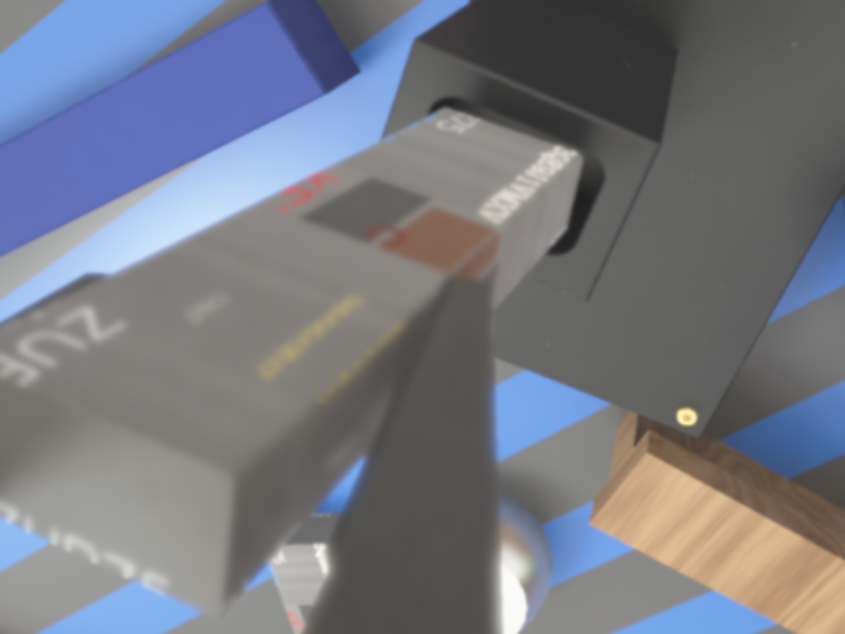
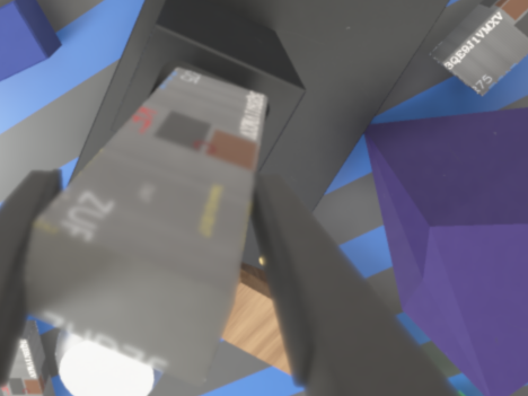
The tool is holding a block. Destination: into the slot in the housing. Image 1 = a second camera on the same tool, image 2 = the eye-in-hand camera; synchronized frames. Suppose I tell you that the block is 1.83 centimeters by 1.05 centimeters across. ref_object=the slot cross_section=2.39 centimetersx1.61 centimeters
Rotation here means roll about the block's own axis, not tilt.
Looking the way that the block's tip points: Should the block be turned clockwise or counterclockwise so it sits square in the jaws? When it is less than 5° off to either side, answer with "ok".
counterclockwise

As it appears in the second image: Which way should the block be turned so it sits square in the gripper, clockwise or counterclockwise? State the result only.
counterclockwise

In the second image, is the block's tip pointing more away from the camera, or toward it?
away
